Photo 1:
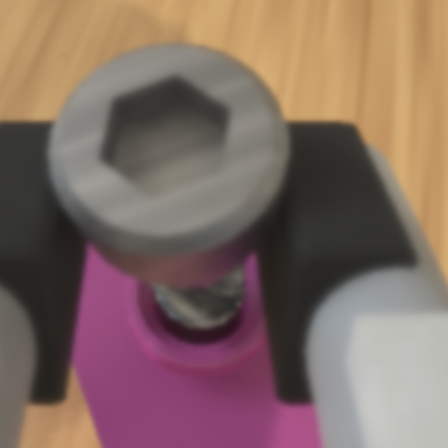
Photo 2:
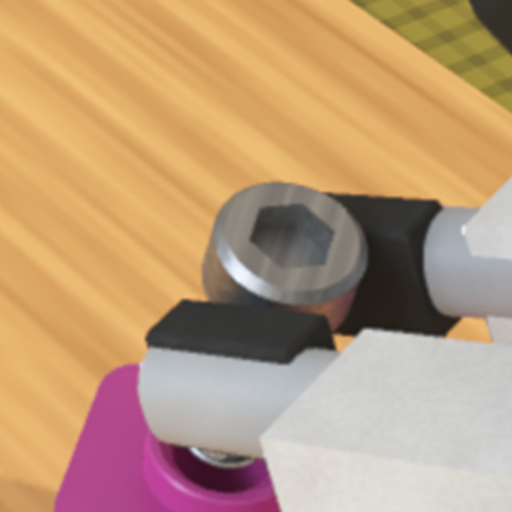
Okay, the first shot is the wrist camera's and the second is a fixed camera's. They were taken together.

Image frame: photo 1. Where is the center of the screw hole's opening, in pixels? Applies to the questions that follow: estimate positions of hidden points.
(201, 293)
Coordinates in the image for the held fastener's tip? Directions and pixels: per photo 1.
(201, 285)
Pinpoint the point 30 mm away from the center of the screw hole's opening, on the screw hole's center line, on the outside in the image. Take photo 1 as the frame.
(213, 175)
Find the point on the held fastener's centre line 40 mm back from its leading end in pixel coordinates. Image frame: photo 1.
(169, 150)
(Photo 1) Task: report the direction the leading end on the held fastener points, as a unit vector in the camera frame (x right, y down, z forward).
[0.11, 0.32, 0.94]
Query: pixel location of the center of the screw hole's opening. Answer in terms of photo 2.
(223, 444)
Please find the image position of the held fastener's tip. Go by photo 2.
(224, 432)
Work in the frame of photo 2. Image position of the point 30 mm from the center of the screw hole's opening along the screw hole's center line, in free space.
(257, 282)
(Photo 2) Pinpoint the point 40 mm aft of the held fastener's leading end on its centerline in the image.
(287, 250)
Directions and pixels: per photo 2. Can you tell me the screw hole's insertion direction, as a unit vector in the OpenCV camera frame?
[-0.05, 0.75, 0.66]
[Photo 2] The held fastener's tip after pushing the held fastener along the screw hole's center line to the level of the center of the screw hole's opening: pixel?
(221, 443)
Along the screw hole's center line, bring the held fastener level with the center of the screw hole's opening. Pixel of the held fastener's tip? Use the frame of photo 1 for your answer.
(200, 291)
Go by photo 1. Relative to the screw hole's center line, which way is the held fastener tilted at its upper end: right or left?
Left
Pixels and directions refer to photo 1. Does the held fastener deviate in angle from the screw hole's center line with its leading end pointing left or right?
Right
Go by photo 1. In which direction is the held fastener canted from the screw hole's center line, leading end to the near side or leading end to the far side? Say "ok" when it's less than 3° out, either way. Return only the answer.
Far side
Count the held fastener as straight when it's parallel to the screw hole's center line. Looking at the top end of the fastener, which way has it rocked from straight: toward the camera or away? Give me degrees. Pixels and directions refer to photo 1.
Toward the camera, 8°
